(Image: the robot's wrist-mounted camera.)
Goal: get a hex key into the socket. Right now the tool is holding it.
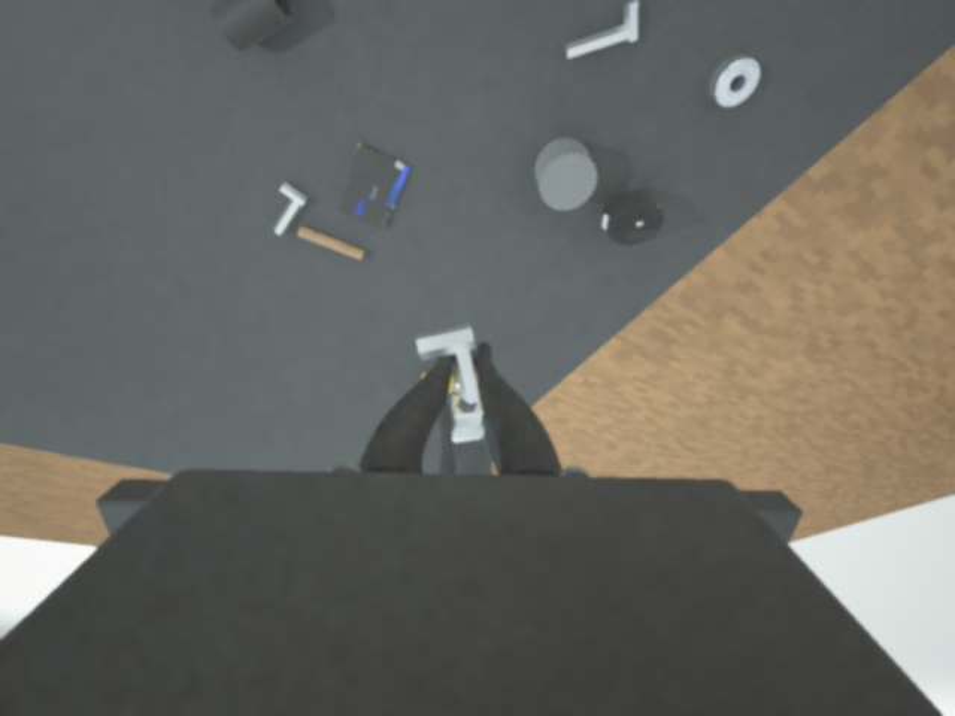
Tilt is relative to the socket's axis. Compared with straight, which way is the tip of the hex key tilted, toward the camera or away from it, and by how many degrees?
Toward the camera, 3°
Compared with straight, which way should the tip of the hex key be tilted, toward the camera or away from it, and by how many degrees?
Away from the camera, 3°
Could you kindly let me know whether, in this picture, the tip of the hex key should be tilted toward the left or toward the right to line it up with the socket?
The tip should be tilted toward the left.
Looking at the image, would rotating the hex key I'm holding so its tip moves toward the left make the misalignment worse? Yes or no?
No
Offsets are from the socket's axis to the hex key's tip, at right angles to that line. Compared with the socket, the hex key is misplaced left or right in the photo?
Right
